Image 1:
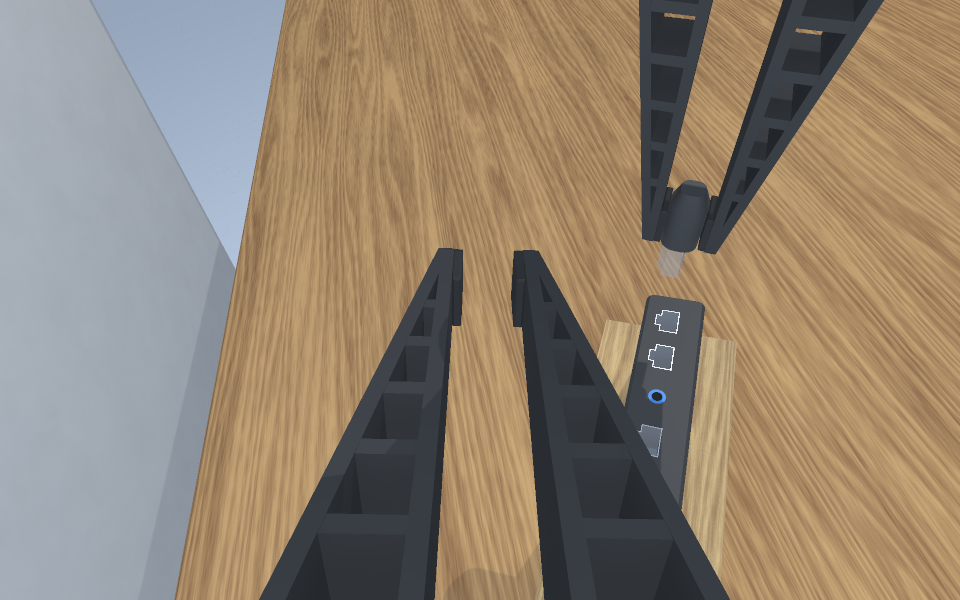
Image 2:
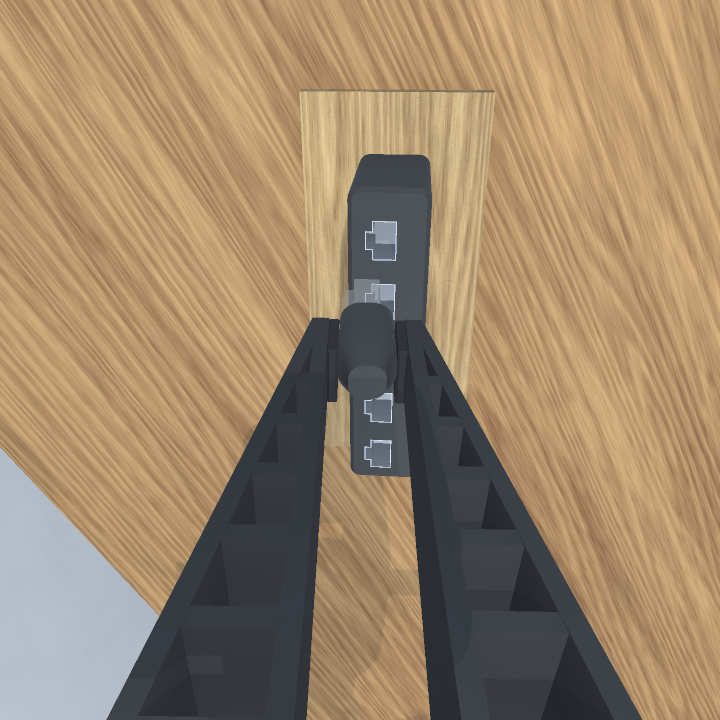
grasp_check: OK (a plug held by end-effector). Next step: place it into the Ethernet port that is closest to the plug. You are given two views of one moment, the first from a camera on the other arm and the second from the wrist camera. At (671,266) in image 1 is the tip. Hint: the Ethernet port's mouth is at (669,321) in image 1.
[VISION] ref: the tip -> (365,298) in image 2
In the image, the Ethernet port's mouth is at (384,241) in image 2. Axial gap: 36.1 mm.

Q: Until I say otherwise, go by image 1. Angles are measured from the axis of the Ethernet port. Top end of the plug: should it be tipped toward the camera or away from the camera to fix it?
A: away
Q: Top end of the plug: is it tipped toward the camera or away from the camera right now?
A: toward
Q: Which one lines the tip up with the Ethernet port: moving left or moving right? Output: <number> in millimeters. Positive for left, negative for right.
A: -3.1
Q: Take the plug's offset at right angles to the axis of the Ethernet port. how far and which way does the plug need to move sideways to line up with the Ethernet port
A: 3.1 mm right
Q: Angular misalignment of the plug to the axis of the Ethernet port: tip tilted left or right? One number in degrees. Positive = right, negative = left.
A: -4.6
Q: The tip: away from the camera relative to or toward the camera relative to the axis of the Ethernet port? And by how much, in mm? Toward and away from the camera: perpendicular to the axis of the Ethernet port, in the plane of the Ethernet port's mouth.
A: toward, 3.8 mm
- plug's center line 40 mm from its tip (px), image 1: (693,188)
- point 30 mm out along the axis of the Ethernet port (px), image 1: (678,272)
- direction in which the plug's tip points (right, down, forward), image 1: [0.05, 0.64, 0.77]
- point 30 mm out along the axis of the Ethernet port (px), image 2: (379,277)
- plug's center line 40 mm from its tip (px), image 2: (367,382)
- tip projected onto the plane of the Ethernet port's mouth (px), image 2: (374,252)
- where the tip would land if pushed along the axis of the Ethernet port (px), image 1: (661,326)
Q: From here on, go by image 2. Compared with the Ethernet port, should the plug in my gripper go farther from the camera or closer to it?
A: It should go closer to the camera.
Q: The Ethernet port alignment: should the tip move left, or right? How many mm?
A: right, 2.6 mm
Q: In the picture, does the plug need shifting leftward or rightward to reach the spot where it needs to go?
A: It needs shifting rightward.
